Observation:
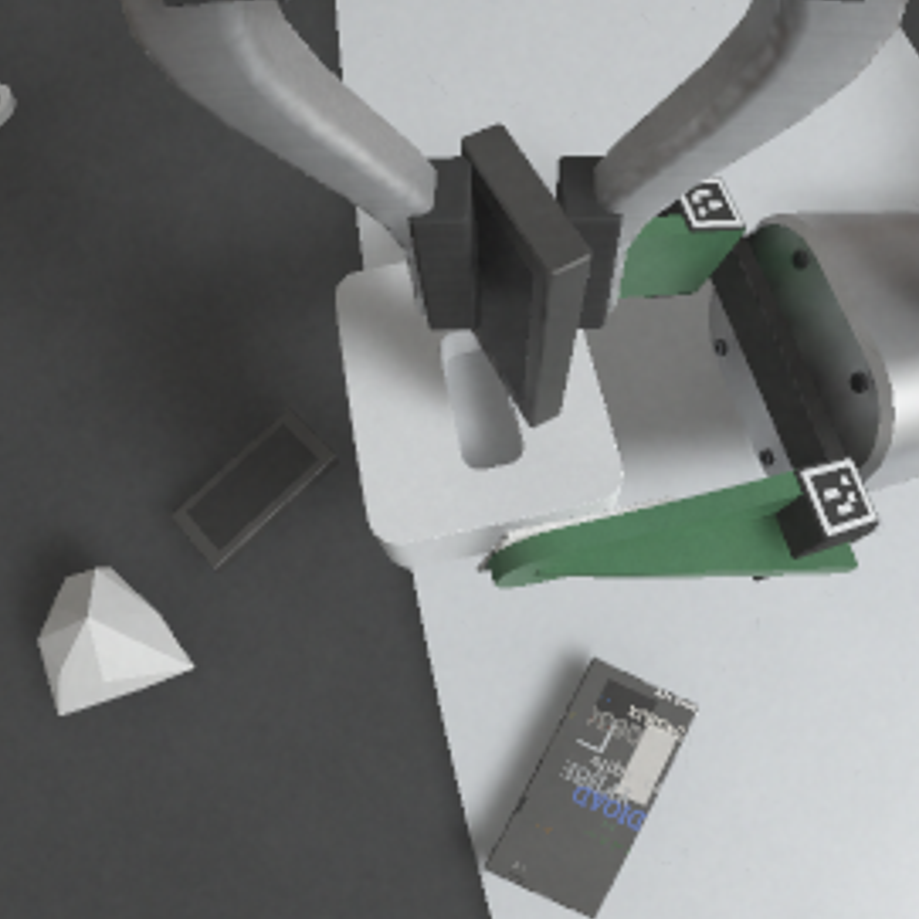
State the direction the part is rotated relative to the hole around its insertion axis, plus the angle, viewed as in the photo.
counterclockwise, 17°
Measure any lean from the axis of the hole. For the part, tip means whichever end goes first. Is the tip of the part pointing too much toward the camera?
No
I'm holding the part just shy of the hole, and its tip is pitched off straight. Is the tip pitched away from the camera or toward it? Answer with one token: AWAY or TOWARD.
AWAY
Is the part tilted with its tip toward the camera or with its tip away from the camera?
It's tilted 2° with its tip away from the camera.
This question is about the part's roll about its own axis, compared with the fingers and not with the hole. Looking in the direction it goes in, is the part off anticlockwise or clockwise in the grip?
anticlockwise
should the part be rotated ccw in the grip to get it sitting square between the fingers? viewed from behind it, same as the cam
no
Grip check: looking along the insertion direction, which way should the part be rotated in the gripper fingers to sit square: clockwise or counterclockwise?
Clockwise
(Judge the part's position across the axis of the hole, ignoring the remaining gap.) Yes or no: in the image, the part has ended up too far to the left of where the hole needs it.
No
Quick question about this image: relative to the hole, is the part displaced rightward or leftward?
It's displaced rightward.
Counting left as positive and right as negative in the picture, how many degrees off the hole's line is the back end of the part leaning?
-2°
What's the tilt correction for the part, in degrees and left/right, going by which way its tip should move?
2° right
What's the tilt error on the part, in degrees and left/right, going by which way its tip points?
2° left
